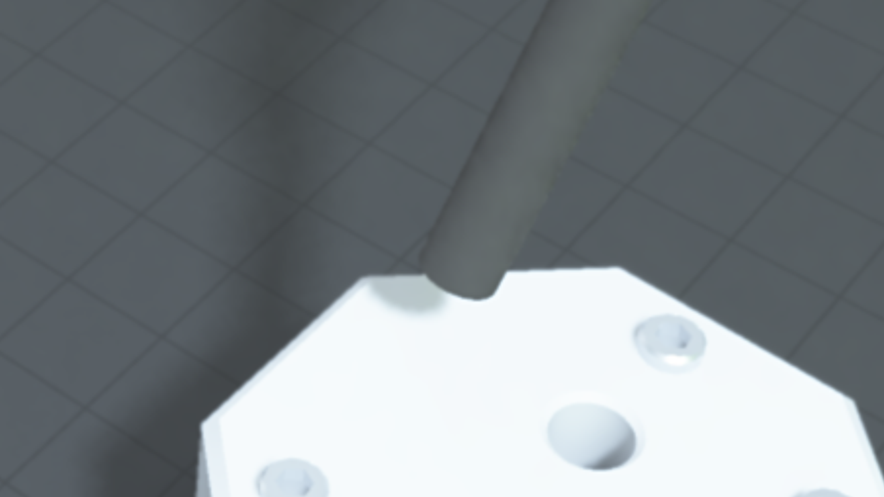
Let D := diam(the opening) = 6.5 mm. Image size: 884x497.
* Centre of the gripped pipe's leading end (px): (457, 272)
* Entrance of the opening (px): (592, 430)
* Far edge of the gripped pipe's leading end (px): (461, 249)
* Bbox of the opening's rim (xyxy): [547, 397, 637, 465]
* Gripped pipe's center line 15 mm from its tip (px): (541, 112)
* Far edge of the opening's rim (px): (598, 398)
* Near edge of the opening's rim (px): (587, 464)
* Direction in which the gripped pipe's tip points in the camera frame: [-0.28, 0.80, 0.53]
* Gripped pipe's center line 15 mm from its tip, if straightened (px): (482, 123)
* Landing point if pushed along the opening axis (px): (442, 368)
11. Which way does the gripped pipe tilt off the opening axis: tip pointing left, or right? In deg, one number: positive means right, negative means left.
-14
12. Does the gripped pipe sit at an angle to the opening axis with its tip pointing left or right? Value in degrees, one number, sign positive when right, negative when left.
-14
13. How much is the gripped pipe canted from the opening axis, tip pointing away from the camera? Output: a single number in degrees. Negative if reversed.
-13
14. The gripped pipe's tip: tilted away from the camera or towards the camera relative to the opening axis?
Towards
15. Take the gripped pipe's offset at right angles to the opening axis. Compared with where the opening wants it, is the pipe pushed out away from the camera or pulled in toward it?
Pushed out
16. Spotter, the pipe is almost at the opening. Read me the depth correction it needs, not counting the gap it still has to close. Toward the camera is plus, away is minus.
+2.9 mm
